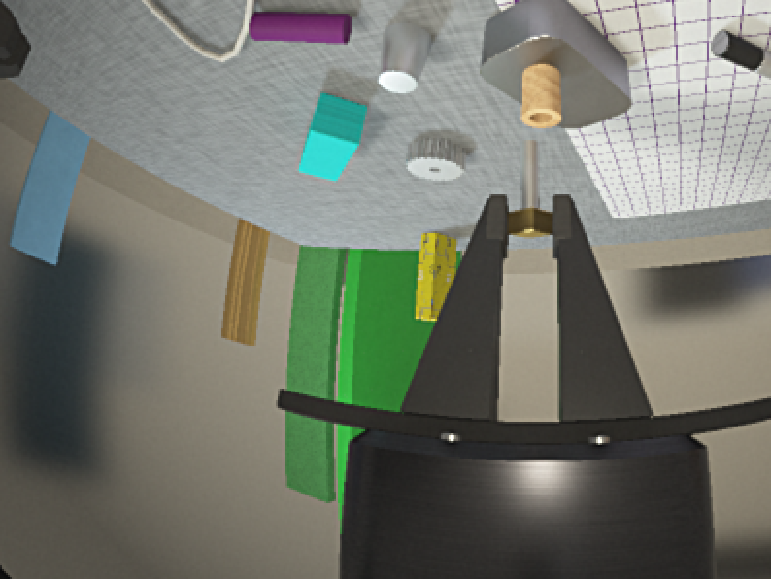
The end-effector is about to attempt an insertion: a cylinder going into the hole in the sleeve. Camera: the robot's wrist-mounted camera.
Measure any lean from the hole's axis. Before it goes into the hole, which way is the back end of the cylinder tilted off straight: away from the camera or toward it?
The back end is tilted 4.6° away from the camera.
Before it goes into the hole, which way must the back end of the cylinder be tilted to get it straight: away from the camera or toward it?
The back end must be tilted 4.6° toward the camera.
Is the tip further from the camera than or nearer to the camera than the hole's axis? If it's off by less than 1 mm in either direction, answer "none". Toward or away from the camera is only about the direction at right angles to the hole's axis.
Further
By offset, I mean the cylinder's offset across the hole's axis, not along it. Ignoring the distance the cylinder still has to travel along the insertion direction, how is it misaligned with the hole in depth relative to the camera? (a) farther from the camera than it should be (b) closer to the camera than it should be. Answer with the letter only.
a
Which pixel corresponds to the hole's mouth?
(541, 118)
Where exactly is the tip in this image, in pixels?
(529, 143)
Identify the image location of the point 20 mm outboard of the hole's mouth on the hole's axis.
(541, 177)
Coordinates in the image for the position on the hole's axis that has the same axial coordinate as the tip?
(541, 123)
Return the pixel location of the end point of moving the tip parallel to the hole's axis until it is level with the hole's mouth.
(529, 138)
